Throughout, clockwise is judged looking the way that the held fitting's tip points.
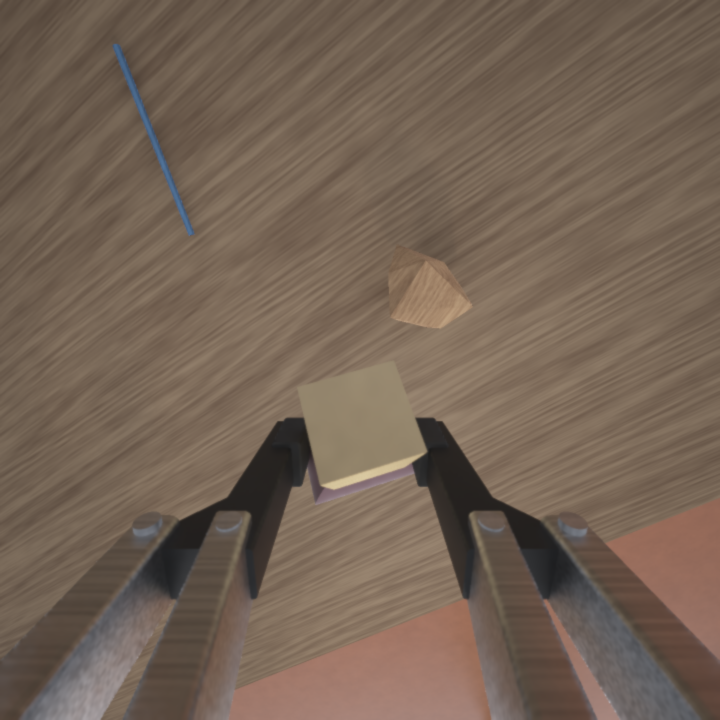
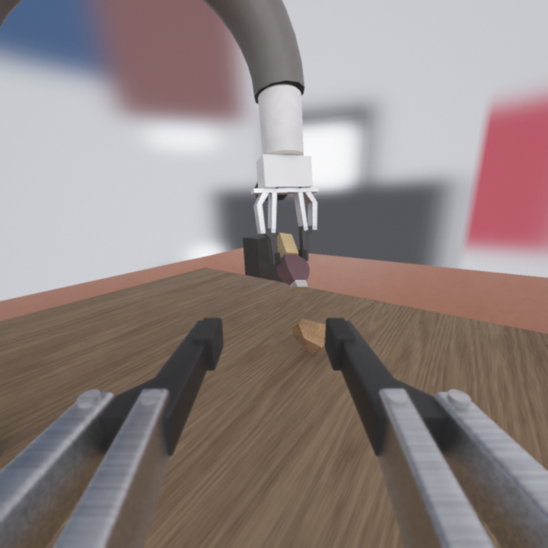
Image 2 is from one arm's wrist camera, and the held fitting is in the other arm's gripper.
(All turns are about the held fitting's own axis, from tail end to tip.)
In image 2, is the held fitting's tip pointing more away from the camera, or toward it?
toward

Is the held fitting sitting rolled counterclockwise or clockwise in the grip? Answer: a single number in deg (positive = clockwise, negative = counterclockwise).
-17
